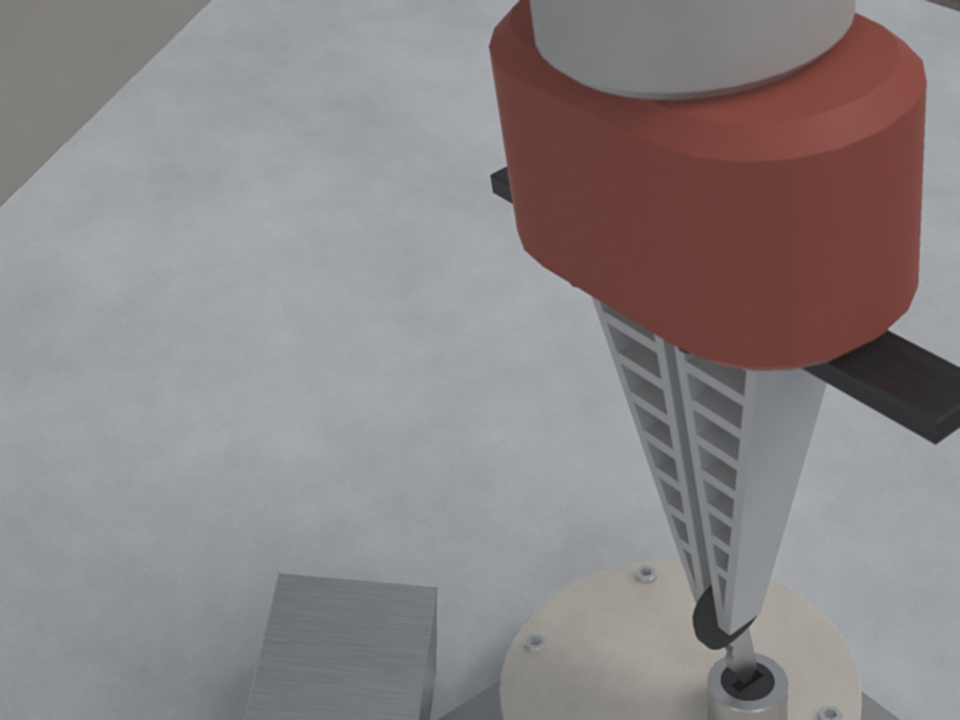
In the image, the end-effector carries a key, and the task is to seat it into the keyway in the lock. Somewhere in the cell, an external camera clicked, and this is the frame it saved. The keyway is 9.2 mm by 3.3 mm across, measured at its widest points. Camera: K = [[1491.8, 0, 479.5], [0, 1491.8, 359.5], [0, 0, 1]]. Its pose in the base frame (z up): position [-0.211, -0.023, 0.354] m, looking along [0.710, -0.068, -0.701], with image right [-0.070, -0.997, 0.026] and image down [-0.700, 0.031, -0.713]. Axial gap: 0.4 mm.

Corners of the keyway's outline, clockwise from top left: [730, 685], [755, 668], [764, 675], [739, 692]
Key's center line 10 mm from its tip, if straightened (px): [744, 653]
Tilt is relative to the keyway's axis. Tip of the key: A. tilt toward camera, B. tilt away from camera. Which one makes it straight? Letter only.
A
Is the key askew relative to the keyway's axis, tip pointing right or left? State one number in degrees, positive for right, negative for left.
+8
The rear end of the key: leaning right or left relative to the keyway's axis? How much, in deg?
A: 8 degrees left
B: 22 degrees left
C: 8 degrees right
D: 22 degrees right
A
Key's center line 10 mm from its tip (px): [739, 657]
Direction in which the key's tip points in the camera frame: [0.24, 0.72, 0.65]
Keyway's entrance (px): [747, 680]
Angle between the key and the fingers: 7 degrees
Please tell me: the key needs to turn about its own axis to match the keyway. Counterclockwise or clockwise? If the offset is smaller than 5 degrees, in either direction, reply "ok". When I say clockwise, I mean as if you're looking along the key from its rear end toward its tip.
ok
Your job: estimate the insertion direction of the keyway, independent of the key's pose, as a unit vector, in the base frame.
[-0.17, -0.11, -0.98]
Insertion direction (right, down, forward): [0.09, 0.81, 0.58]
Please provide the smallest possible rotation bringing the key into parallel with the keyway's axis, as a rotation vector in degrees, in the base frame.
[9, 6, -2]
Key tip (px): [743, 679]
